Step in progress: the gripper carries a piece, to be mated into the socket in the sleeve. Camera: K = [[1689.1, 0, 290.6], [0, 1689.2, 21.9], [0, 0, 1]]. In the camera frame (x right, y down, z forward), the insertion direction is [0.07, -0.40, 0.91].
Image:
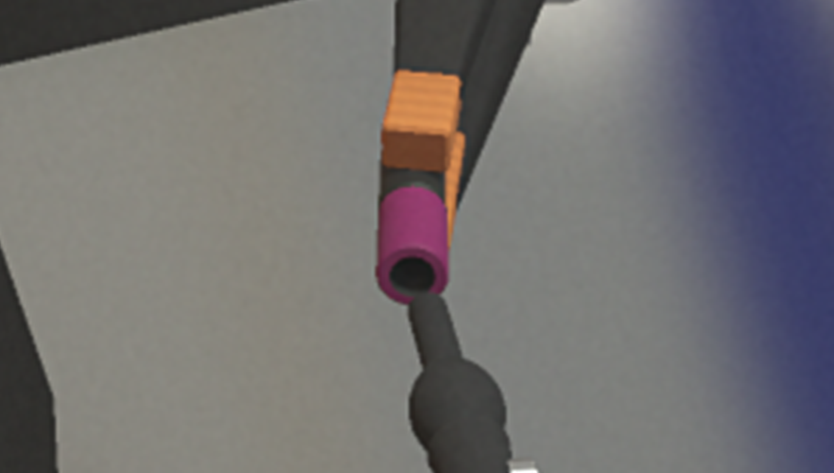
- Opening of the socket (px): (412, 276)
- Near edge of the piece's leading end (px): (426, 291)
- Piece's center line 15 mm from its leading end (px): (450, 389)
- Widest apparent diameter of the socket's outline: 47 px
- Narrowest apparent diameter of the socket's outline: 40 px
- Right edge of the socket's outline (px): (435, 276)
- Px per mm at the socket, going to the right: 8.8
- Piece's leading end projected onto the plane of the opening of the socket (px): (426, 303)

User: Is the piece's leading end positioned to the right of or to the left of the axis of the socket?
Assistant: Right

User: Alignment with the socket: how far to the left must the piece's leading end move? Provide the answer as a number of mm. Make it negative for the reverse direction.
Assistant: 1.6

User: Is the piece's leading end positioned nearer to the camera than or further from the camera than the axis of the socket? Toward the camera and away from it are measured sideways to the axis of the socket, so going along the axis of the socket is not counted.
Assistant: Further

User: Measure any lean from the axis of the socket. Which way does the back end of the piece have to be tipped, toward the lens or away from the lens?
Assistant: Toward the lens
